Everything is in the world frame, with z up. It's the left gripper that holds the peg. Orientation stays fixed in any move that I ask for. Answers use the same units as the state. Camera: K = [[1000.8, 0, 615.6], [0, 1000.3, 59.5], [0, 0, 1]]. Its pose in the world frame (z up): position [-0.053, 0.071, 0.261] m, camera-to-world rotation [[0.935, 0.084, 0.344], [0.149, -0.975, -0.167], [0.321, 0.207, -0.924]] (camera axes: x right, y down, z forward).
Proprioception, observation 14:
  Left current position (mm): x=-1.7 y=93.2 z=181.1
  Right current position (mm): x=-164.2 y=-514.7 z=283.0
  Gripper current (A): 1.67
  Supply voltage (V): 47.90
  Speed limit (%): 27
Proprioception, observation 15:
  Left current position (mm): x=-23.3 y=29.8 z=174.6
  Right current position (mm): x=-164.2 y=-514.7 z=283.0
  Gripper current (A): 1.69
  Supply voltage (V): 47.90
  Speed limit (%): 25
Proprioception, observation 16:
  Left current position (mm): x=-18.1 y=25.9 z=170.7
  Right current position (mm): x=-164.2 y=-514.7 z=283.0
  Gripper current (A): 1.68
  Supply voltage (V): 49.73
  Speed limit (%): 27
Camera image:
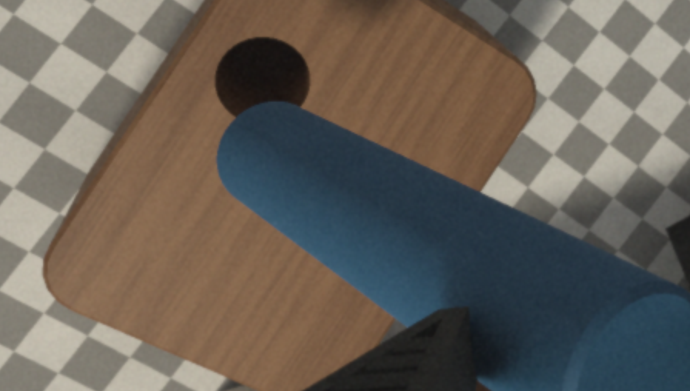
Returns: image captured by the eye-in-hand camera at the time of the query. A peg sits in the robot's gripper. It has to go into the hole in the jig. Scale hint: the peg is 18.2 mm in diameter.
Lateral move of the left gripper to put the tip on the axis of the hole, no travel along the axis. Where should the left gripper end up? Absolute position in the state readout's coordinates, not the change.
x=-19.6 y=29.1 z=170.7
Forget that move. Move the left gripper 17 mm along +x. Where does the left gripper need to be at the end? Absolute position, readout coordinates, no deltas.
x=-1.1 y=25.9 z=170.7
